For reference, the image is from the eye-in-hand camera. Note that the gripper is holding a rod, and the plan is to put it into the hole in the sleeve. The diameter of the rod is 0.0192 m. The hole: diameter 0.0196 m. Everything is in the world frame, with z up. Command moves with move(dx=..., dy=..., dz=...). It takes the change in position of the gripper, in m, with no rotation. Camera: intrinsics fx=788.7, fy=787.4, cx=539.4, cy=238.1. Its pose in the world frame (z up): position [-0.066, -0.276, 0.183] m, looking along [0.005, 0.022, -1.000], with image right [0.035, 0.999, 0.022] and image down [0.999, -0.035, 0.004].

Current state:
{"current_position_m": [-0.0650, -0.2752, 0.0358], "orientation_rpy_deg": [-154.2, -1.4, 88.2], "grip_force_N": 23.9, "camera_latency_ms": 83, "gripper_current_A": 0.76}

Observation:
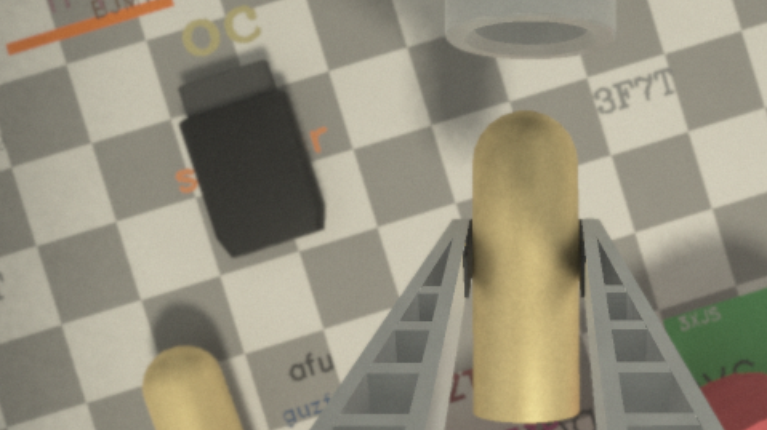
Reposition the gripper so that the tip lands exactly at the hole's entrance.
move(dx=-0.0115, dy=0.0014, dz=0.0060)
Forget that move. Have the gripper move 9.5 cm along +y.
move(dx=0.0000, dy=0.0950, dz=0.0000)
